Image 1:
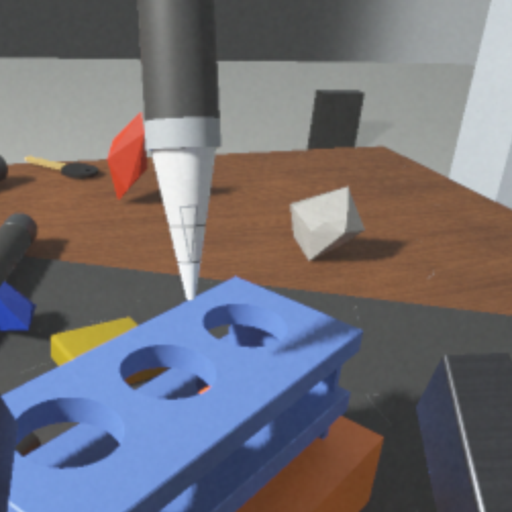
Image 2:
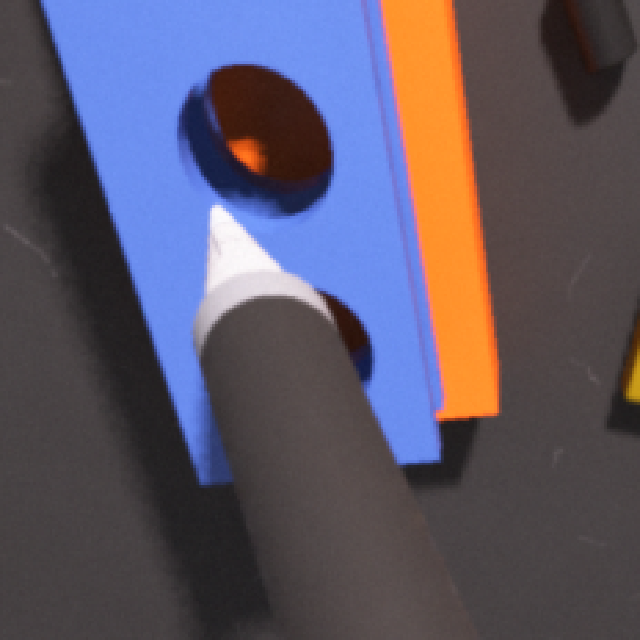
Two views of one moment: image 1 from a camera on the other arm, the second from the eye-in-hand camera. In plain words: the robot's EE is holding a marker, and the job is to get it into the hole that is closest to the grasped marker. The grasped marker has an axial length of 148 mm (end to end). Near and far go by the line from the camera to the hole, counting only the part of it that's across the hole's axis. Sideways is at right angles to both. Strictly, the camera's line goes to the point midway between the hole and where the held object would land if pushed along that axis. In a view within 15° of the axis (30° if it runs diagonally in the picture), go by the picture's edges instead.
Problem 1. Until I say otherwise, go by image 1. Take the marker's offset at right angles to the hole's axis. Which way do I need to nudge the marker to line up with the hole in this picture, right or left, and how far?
Left, 4.1 mm
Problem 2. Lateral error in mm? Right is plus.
4.1 mm
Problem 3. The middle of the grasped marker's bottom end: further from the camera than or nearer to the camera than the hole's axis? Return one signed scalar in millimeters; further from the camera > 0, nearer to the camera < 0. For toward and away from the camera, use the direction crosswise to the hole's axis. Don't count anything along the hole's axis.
0.3
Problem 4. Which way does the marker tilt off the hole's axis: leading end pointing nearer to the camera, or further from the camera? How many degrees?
Nearer, 19°
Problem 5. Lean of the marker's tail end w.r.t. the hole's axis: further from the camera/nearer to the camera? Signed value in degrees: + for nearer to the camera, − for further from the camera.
-19
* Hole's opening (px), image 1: [168, 370]
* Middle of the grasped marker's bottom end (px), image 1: [191, 299]
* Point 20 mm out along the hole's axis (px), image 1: [174, 299]
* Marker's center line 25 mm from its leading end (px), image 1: [186, 192]
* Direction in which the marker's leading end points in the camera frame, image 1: [0.04, 0.99, 0.12]
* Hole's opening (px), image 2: [256, 151]
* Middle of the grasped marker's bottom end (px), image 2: [217, 212]
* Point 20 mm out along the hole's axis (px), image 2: [233, 190]
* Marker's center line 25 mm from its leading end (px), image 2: [249, 297]
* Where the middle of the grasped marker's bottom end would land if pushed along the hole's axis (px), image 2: [241, 172]
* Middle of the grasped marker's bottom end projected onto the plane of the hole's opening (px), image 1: [184, 371]
